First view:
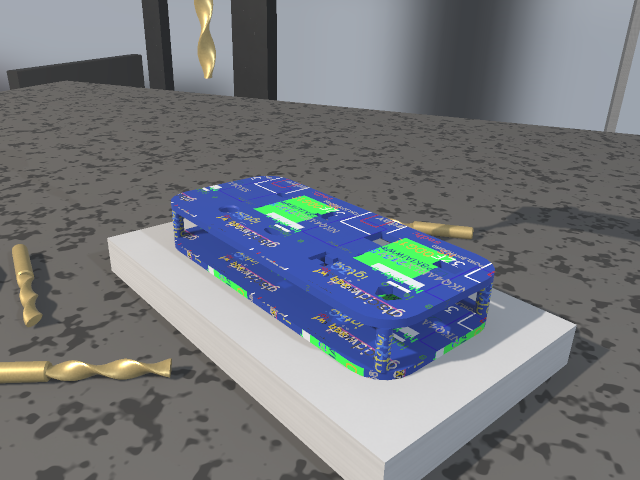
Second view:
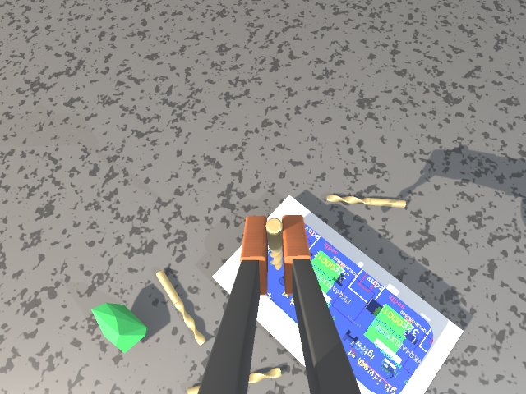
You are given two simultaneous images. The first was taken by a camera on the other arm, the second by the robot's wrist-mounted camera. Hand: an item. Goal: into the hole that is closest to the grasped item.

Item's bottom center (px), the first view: (208, 77)
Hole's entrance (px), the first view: (229, 209)
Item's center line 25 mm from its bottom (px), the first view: (204, 10)
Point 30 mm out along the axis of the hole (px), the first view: (226, 142)
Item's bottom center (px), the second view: (276, 264)
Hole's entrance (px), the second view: (284, 280)
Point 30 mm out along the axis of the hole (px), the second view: (285, 272)
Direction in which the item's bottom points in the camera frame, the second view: [0.05, 0.41, 0.91]
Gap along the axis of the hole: 57 mm
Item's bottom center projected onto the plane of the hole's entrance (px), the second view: (277, 280)
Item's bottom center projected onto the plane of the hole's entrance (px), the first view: (215, 208)
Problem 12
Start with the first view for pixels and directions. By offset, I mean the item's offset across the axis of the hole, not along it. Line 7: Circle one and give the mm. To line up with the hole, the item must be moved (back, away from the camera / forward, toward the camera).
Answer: Forward, toward the camera, 2 mm
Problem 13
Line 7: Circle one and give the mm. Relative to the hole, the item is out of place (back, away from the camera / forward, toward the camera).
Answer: Back, away from the camera, 2 mm
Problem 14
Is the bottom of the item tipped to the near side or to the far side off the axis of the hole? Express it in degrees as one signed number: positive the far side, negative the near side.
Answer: -0.6
